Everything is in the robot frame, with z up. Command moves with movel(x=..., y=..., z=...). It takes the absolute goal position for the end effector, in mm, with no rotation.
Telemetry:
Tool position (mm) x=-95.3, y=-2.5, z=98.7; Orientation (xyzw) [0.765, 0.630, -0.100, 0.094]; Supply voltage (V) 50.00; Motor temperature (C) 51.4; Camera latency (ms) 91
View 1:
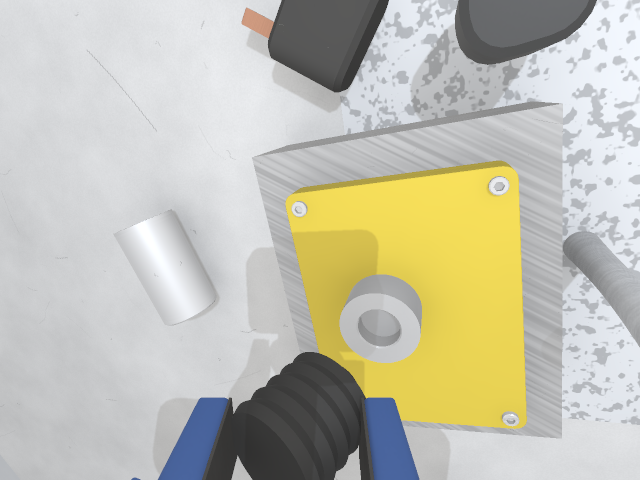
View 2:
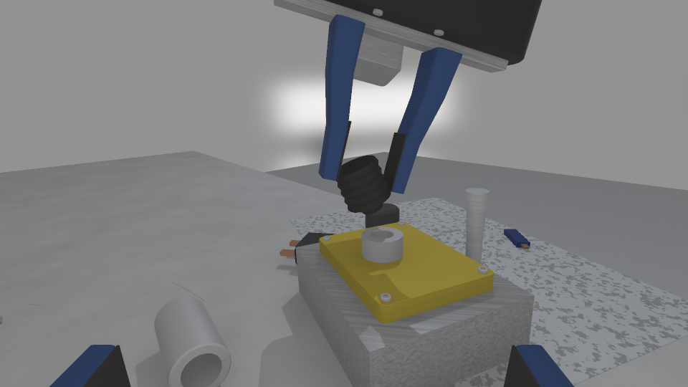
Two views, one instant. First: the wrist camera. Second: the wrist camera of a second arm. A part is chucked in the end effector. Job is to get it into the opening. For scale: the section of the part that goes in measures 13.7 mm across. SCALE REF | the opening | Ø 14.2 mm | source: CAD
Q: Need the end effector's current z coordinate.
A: 98.7

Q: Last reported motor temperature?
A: 51.4 C

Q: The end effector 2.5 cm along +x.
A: movel(x=-70.3, y=-2.5, z=98.7)
